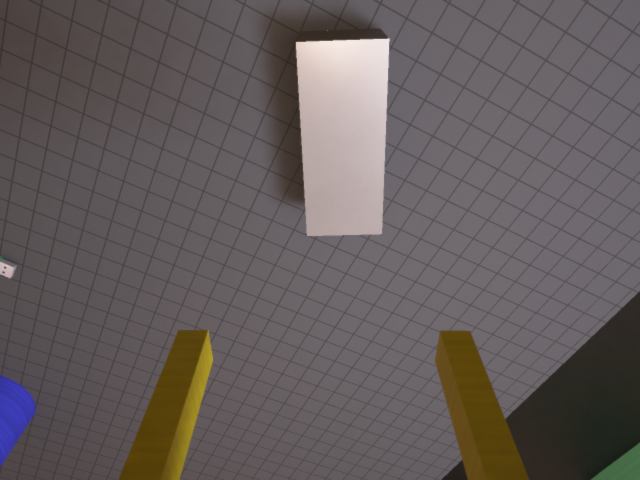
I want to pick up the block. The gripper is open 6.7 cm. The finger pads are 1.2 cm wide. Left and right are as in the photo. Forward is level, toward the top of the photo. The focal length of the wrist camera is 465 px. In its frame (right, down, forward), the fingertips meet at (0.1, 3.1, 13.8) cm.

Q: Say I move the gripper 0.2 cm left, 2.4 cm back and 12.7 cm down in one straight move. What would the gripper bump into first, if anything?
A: Nothing

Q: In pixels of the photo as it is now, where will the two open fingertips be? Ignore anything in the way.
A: (260, 215) and (380, 216)

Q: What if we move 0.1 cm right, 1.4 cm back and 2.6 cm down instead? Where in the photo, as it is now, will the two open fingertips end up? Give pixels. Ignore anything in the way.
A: (234, 323) and (419, 323)

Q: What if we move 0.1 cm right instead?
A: (213, 343) and (438, 343)

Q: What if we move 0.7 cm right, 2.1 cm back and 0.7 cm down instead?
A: (243, 374) and (444, 375)

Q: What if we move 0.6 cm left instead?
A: (189, 342) and (415, 342)
